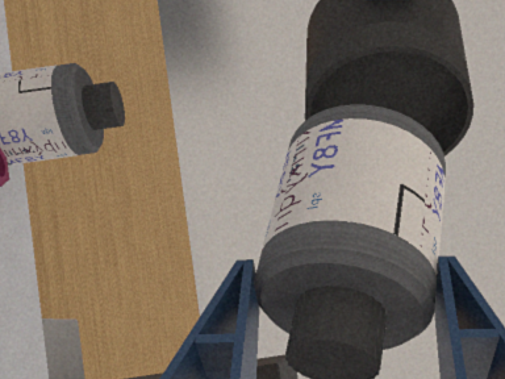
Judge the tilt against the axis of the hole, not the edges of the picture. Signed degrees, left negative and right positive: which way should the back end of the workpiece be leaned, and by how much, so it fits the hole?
+8.9°

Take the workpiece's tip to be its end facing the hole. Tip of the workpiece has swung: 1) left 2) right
2

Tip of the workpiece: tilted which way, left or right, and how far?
8.9° to the right

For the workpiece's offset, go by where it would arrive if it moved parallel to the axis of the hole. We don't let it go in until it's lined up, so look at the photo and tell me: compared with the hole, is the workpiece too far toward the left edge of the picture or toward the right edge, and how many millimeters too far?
Toward the left edge, 5.9 mm

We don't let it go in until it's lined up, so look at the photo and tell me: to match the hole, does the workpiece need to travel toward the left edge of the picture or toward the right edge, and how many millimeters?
Toward the right edge, 5.9 mm
